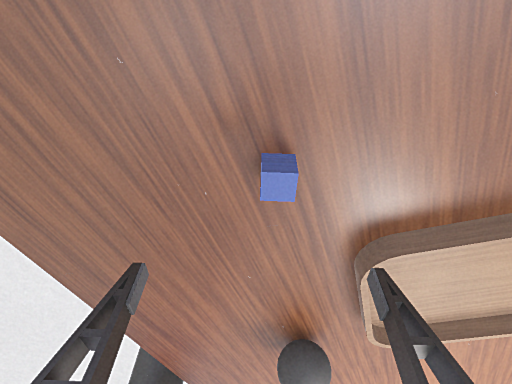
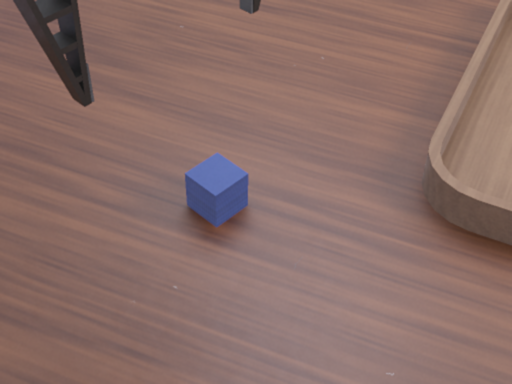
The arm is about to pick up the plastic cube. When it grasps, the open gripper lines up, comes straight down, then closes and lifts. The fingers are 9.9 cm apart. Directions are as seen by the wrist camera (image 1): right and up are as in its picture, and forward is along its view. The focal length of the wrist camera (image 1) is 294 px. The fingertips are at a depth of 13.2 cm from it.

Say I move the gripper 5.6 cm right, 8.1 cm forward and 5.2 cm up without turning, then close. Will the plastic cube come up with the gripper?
No.

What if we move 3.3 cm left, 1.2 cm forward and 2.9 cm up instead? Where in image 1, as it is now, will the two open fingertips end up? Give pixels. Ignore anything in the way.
(90, 203) and (292, 207)

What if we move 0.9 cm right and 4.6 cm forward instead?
(190, 248) and (354, 252)

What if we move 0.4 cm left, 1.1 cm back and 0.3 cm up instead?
(126, 268) and (367, 273)

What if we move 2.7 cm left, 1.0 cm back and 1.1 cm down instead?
(73, 299) and (311, 305)
